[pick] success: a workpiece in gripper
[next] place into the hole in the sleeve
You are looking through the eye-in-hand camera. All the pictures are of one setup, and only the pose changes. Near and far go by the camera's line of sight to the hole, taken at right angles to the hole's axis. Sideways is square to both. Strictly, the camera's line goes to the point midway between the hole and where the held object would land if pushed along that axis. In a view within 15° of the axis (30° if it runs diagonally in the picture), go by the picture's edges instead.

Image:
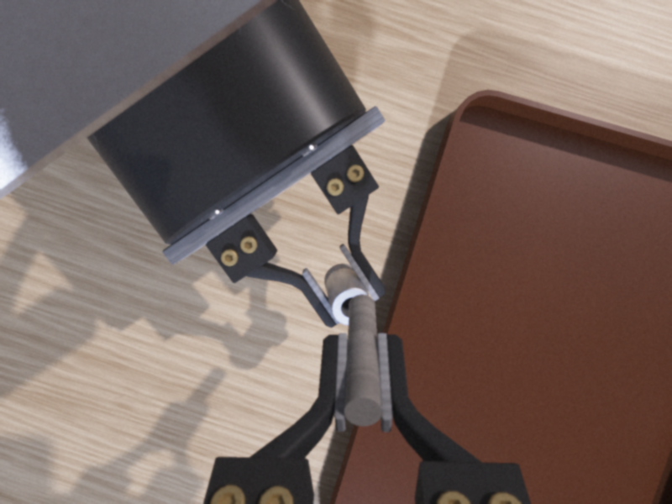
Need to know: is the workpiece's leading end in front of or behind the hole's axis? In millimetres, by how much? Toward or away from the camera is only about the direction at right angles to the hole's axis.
9.3 mm in front
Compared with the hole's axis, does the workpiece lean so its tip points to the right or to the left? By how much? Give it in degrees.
11° right
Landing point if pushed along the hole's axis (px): (351, 281)
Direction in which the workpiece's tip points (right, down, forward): [0.06, -0.40, 0.91]

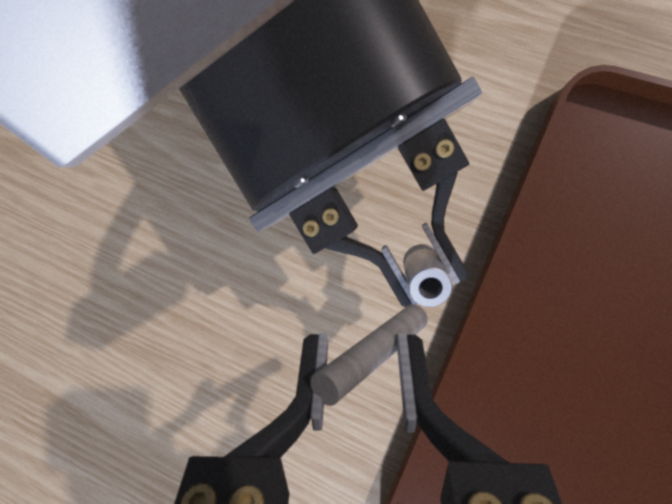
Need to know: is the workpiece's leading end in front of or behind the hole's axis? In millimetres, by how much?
2.6 mm in front
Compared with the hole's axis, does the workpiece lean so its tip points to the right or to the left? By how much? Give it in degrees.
31° right
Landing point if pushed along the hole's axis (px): (408, 286)
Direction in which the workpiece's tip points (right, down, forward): [0.61, -0.25, 0.75]

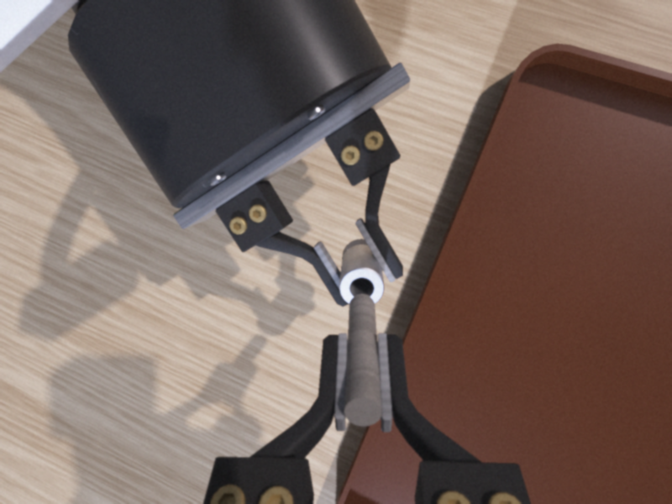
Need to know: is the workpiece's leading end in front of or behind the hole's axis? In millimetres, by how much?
0.0 mm
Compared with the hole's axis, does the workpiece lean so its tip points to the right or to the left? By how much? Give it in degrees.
0°
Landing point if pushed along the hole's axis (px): (361, 288)
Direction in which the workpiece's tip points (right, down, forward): [0.06, -0.40, 0.91]

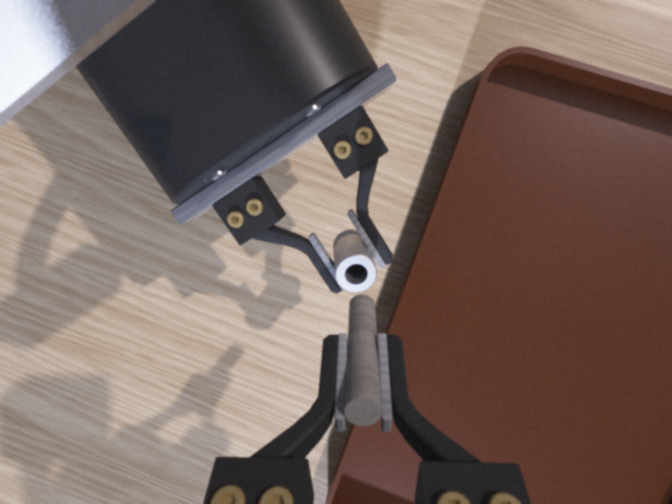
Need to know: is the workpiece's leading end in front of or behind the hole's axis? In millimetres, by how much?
0.0 mm
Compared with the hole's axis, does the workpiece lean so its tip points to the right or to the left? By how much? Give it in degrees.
5° right
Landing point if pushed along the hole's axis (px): (356, 274)
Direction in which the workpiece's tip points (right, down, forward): [0.06, -0.40, 0.91]

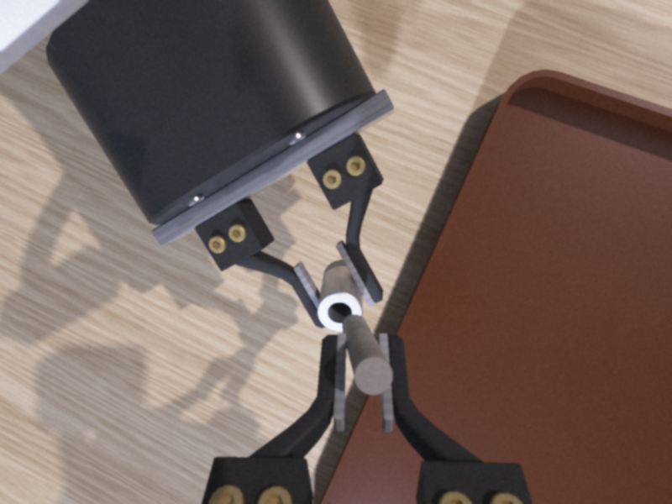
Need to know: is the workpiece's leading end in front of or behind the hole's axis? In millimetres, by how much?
0.2 mm in front
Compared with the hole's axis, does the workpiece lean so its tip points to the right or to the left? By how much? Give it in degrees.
5° left
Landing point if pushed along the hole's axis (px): (354, 313)
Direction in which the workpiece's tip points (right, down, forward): [-0.04, -0.06, 1.00]

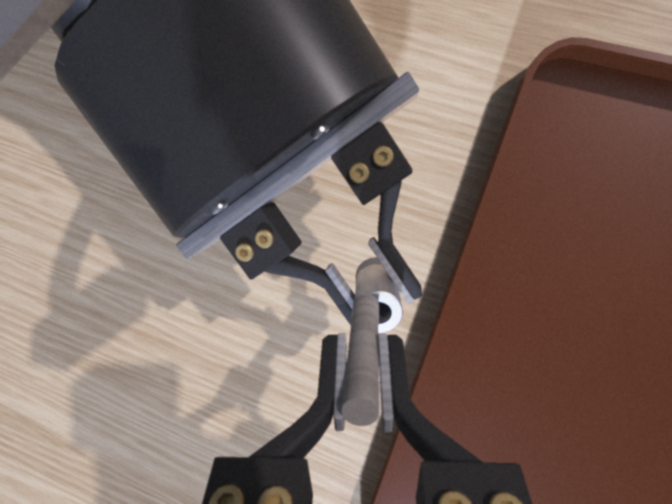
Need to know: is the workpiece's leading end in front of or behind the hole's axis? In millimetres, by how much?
3.1 mm in front
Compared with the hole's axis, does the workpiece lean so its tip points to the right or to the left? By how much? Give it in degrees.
2° right
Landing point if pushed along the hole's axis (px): (365, 304)
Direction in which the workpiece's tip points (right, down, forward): [0.10, -0.41, 0.91]

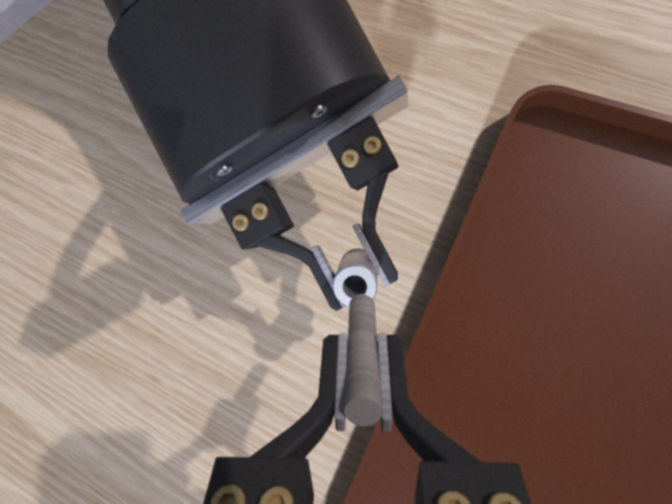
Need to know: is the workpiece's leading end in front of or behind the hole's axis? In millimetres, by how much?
1.5 mm behind
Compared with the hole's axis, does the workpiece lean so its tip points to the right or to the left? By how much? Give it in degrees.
4° left
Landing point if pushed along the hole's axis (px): (363, 292)
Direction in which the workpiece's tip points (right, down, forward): [0.06, -0.40, 0.91]

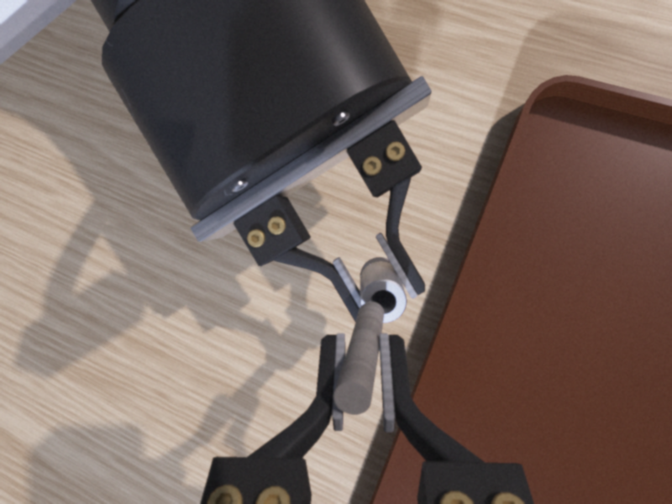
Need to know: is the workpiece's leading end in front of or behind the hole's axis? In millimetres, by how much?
1.5 mm behind
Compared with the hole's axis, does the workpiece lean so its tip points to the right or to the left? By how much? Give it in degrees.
7° right
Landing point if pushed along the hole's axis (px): (371, 307)
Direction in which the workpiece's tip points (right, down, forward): [0.18, -0.27, 0.95]
